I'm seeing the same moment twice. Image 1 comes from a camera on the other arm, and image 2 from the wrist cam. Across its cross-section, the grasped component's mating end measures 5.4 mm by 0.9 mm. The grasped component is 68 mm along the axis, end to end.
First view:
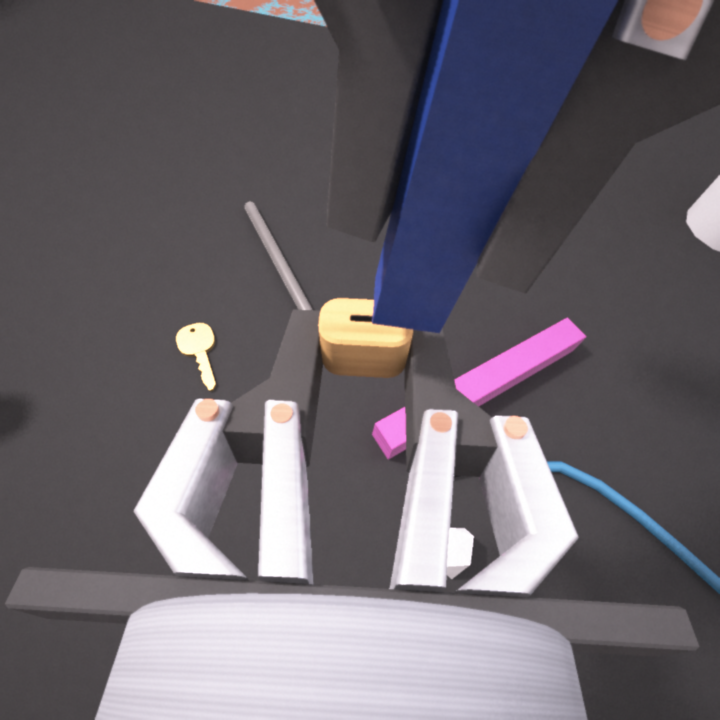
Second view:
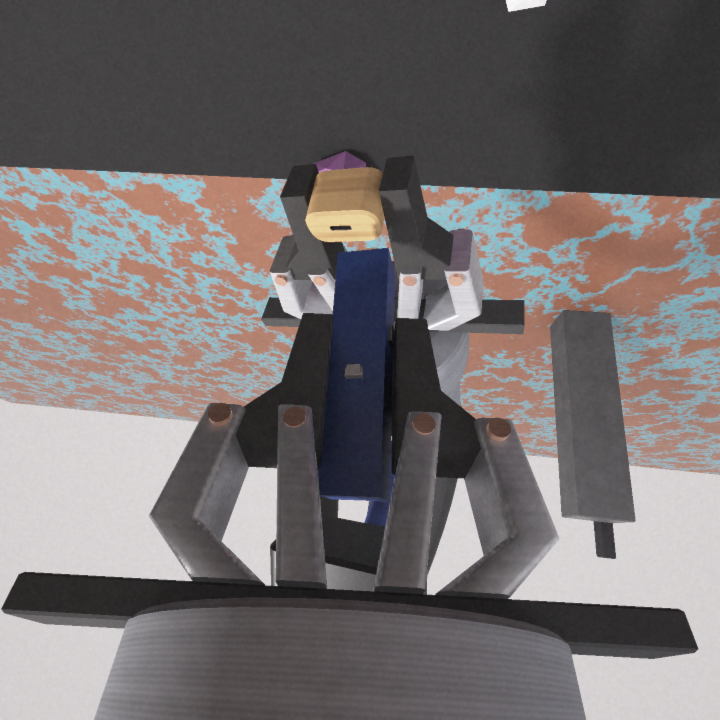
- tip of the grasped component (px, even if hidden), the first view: (401, 317)
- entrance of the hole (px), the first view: (363, 318)
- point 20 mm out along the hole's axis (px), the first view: (366, 257)
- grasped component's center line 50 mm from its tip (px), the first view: (492, 72)
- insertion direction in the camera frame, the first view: [-0.02, 0.50, 0.87]
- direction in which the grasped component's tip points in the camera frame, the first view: [-0.12, 0.48, 0.87]
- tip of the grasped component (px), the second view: (368, 248)
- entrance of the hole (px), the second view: (340, 228)
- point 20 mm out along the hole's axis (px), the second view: (328, 287)
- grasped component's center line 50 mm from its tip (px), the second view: (358, 420)
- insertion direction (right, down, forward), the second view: [0.16, -0.92, 0.35]
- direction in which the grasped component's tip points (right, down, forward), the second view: [0.05, -0.93, 0.37]
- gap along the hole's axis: 0.53 cm
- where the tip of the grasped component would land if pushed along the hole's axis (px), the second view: (370, 233)
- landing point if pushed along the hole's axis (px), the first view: (399, 331)
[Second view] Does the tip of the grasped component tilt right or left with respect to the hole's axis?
left
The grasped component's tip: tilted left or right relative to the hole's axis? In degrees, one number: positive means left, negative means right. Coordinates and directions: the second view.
6
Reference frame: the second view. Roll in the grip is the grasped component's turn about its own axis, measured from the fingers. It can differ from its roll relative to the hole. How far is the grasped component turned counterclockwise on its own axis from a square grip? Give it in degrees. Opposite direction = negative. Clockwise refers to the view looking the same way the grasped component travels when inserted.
14
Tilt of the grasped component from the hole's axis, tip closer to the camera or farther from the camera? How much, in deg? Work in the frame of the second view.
farther, 2 degrees
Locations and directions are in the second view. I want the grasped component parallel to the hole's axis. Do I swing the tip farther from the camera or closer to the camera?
closer
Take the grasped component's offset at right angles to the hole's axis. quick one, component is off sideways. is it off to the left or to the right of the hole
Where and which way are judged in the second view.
to the right
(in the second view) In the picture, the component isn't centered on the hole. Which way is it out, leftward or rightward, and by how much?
Rightward, 8.9 mm
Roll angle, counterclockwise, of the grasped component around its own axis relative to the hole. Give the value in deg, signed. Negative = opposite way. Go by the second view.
-1
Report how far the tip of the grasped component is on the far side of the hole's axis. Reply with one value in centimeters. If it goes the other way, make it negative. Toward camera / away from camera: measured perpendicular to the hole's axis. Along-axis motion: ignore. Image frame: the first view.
-0.25
